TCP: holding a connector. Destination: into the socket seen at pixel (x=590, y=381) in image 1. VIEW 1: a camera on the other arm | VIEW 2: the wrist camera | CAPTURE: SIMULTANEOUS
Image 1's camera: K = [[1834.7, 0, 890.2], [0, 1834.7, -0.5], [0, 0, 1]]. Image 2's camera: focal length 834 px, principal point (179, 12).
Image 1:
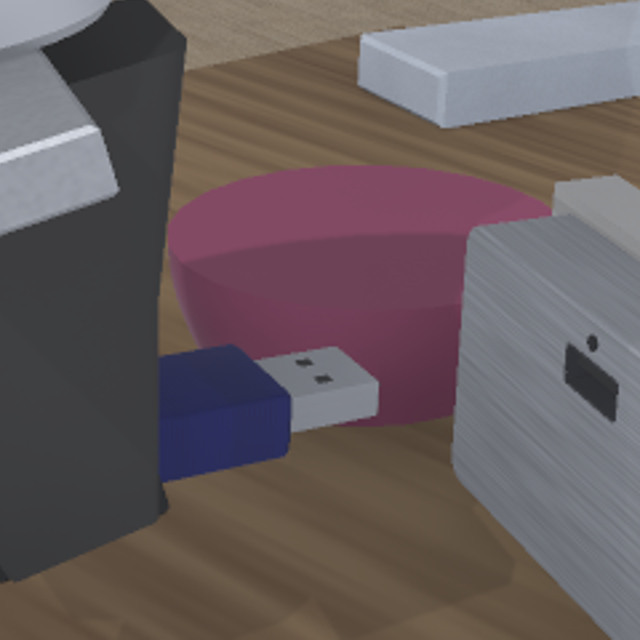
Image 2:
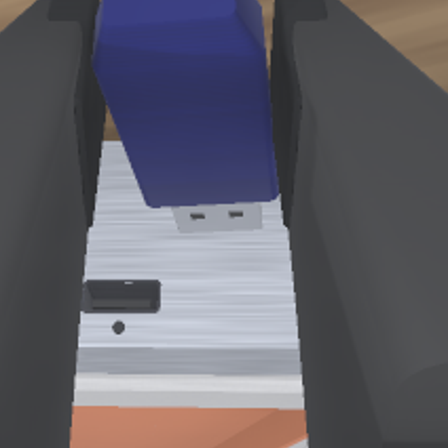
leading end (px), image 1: (357, 379)
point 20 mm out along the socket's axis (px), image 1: (437, 412)
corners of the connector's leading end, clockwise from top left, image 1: (336, 344), (380, 381), (378, 416), (334, 378)
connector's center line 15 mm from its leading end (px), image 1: (236, 403)
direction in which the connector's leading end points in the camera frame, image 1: [0.75, -0.04, 0.67]
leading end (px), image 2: (220, 217)
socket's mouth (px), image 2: (121, 296)
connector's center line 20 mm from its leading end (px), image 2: (204, 150)
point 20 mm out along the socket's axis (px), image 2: (102, 245)
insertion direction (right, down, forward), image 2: [0.08, 0.64, 0.77]
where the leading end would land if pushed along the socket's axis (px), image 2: (226, 278)
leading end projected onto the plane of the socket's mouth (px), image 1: (523, 349)
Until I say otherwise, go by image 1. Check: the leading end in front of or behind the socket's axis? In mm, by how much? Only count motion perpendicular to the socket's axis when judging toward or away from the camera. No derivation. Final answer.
16.7 mm behind
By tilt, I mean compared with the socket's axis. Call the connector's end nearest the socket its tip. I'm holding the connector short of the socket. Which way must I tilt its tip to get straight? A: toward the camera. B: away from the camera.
A
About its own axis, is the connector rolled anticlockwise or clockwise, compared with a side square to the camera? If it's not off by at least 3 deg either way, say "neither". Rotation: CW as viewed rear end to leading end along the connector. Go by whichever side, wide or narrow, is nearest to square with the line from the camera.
clockwise
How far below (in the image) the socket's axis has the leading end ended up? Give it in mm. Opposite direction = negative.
-5.6
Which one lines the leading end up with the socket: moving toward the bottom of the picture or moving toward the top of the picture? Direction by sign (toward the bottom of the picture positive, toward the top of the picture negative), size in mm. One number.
5.6
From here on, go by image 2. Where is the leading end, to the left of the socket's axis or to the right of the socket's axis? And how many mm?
17.5 mm right
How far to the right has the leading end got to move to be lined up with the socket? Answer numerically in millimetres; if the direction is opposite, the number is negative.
-17.5
